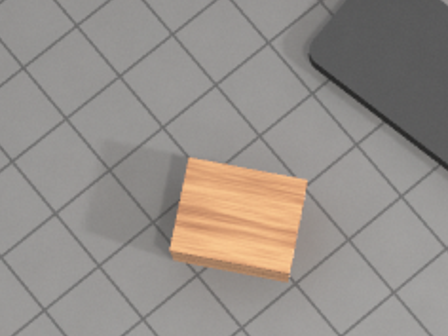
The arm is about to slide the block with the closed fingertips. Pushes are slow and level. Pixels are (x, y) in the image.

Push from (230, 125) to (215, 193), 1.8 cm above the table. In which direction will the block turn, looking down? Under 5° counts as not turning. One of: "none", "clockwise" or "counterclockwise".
counterclockwise
